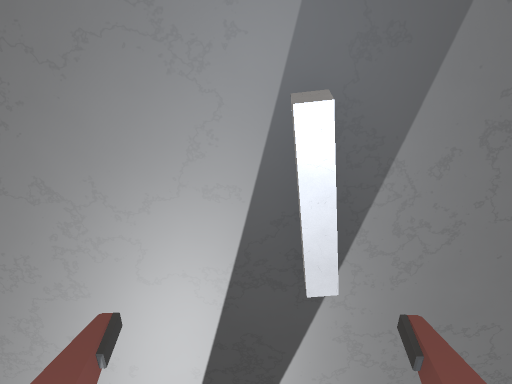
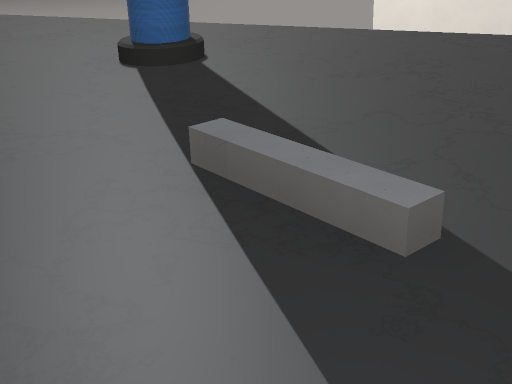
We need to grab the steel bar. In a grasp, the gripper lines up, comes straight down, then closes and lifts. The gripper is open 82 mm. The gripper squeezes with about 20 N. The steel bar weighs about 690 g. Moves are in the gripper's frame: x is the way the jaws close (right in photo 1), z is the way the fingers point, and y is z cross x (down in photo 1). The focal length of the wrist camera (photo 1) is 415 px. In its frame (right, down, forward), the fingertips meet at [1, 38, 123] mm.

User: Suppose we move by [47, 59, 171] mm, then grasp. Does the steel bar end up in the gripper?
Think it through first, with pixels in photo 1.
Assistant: Open fingertips: [268, 200] and [382, 200]
Their height above the table: 8 mm
Way in: clear.
The fingers overlap it by 15 mm from their tips.
Width at the pads: 25 mm
Once gripped, the pads press on it about 5° from head-on.
Weight: about 690 g
Center of mass: [316, 203], 1 mm horizontally from the middle of where it's gripped
The pads can hold that.
Answer: Yes

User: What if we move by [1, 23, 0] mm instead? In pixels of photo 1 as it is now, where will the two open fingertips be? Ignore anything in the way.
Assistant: [137, 370] and [390, 372]

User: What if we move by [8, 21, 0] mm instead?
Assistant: [155, 366] and [410, 368]

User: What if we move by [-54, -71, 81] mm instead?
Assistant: [14, 25] and [226, 25]

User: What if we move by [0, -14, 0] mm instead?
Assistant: [113, 282] and [406, 284]

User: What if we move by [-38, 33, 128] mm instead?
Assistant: [130, 199] and [265, 199]

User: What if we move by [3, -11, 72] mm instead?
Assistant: [173, 175] and [362, 176]
